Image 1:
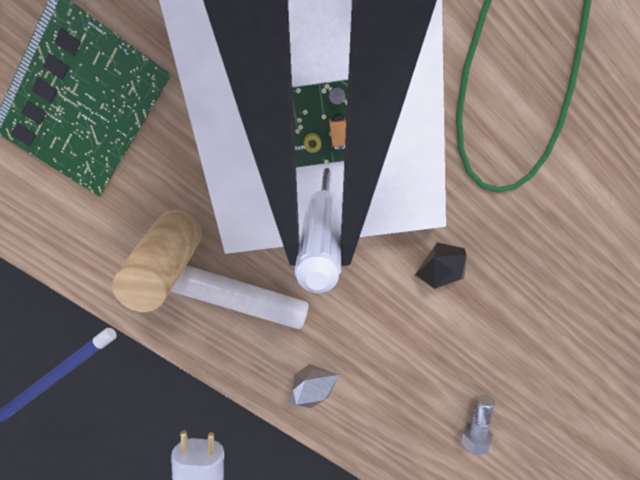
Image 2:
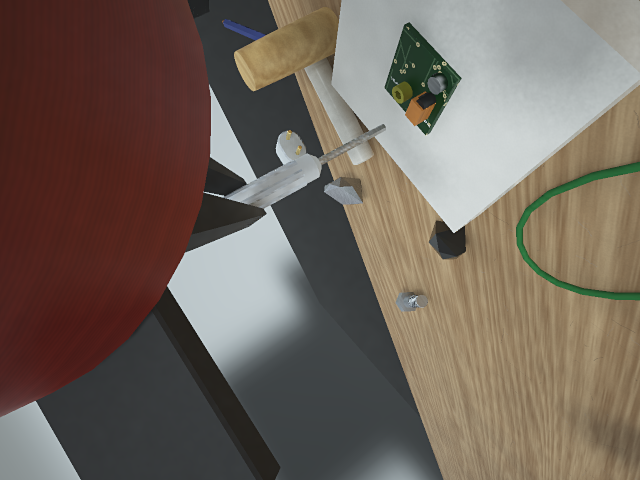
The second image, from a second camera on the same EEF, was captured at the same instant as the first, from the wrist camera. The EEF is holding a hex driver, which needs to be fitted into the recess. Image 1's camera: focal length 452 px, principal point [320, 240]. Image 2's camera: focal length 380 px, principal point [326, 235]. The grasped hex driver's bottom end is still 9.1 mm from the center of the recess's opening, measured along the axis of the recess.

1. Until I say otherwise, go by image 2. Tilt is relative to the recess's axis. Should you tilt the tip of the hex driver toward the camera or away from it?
away
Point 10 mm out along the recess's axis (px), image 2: [380, 104]
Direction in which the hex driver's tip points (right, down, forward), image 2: [0.84, -0.50, 0.21]
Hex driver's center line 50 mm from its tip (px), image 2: [294, 175]
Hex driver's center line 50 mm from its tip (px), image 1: [323, 215]
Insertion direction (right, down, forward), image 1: [0.00, -0.44, 0.90]
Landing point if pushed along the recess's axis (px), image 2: [398, 118]

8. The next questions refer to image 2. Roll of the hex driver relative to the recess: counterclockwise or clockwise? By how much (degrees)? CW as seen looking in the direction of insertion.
Unclear from this view: probably between 24.0° clockwise and 7.0° counterclockwise. A closer look or another angle would help.
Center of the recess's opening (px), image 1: [312, 144]
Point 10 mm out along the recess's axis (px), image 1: [312, 149]

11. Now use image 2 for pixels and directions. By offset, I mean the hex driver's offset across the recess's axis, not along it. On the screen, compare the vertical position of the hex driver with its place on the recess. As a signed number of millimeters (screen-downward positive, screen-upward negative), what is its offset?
+9.5 mm

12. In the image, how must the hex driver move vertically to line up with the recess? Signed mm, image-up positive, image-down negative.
+9.5 mm

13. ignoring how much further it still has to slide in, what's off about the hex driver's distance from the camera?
it's too far

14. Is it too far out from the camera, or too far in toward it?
Too far out from the camera, 7.8 mm.
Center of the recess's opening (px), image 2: [397, 95]

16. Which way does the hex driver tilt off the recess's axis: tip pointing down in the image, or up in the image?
Down

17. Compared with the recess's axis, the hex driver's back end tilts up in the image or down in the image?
Up
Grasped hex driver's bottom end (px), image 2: [384, 126]
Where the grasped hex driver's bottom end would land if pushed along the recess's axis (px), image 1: [326, 165]
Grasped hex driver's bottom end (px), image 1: [327, 170]

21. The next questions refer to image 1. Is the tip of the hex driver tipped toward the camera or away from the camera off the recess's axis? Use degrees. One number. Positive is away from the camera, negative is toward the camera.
-1.4

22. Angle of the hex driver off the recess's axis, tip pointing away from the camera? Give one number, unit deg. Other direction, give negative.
-1.4
